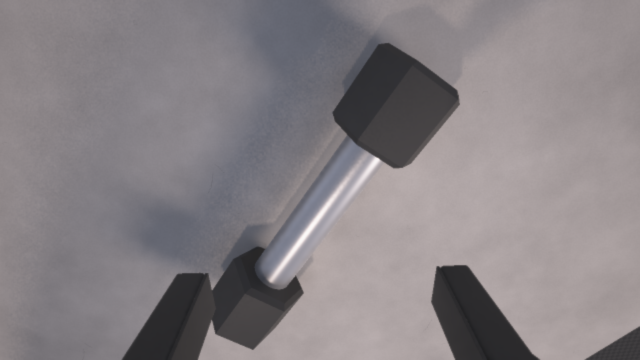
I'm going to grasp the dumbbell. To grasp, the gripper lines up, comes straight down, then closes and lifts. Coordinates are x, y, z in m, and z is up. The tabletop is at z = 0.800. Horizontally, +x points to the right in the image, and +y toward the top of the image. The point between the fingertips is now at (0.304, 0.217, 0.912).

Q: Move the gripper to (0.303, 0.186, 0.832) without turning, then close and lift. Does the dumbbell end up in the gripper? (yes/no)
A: no
